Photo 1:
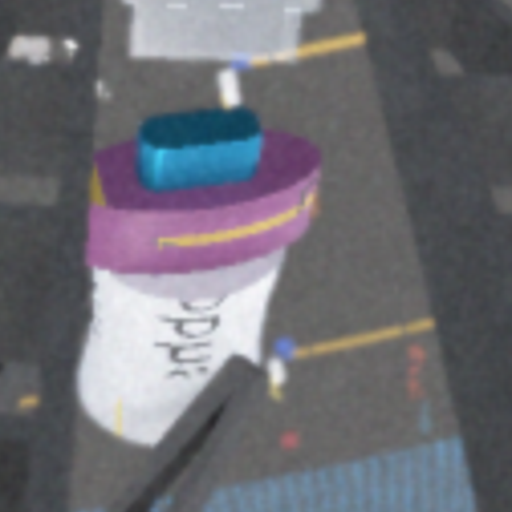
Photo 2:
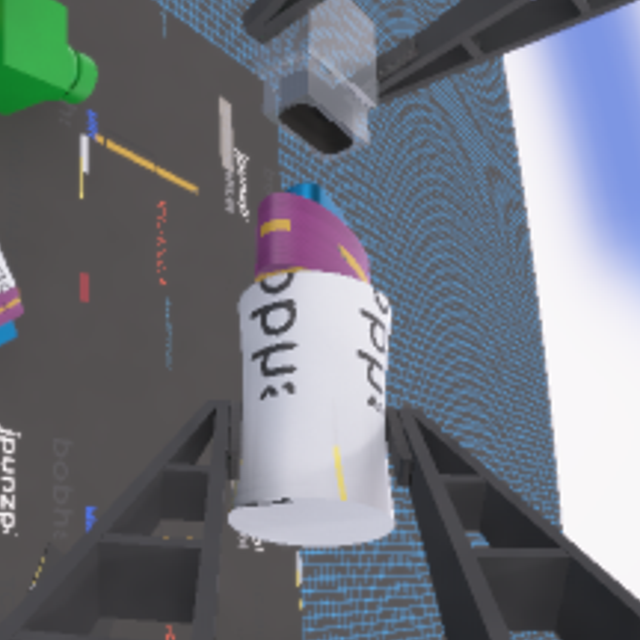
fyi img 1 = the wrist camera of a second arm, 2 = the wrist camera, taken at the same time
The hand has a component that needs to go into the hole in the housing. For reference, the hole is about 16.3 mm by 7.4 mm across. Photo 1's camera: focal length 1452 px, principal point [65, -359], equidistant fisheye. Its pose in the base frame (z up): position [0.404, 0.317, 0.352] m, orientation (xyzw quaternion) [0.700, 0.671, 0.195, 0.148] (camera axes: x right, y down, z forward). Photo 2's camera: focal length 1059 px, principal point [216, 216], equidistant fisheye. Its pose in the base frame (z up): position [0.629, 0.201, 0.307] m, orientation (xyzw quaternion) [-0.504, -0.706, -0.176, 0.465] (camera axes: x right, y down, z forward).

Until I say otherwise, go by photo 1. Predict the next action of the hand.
Turn the component 12.9° counterclockwise, as seen from its rear end. Then push it straight in.
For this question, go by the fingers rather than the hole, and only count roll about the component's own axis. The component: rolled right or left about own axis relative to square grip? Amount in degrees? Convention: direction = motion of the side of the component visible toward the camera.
Left, 28.0°
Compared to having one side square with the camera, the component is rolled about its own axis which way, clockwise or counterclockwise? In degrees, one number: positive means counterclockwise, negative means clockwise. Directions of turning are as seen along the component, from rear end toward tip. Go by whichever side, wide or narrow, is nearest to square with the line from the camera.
-18.5
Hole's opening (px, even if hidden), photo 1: [212, 31]
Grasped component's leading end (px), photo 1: [201, 127]
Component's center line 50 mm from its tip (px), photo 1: [171, 358]
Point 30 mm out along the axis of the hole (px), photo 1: [192, 198]
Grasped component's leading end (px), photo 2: [316, 206]
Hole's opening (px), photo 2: [316, 129]
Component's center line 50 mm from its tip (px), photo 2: [312, 486]
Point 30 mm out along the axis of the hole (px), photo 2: [315, 275]
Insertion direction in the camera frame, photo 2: [0.06, -0.85, 0.53]
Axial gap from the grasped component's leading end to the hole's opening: 16 mm
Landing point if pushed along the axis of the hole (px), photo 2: [316, 129]
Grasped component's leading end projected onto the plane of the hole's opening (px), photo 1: [212, 30]
